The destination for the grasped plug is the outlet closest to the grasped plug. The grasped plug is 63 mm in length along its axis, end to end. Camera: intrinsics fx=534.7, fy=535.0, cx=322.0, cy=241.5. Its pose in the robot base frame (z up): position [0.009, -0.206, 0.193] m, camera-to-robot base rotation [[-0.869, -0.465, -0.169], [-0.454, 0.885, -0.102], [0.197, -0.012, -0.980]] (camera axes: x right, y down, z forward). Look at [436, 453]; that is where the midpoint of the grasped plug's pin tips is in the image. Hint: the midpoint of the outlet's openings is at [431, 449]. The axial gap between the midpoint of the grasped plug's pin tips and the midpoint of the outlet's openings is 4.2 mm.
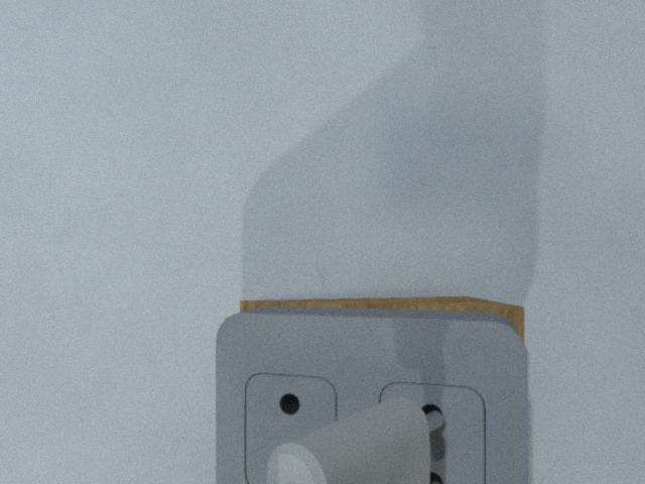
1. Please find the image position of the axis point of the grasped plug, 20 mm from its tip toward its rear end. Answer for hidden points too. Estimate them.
[402, 477]

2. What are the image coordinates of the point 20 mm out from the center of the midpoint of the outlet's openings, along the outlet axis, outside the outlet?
[425, 478]

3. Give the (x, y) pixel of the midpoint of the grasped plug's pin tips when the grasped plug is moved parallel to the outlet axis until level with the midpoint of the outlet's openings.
[437, 448]

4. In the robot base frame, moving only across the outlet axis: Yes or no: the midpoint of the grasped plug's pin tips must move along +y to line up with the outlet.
Yes

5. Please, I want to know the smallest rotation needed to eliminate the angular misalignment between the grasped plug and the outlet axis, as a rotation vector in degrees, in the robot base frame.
[9, -19, 1]

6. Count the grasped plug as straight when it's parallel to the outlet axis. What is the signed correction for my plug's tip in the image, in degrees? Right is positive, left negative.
-20.6°

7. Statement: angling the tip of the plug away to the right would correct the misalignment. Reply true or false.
false

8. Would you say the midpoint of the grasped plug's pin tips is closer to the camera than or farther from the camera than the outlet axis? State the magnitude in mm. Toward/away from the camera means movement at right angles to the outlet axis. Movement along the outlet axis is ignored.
Closer, 1 mm

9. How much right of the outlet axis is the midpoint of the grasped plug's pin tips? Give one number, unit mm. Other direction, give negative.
2

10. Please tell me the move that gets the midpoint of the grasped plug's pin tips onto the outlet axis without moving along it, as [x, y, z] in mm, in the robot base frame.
[1.3, 1.2, -0.8]

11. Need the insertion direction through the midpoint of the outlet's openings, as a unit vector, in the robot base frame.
[-0.40, -0.21, -0.89]
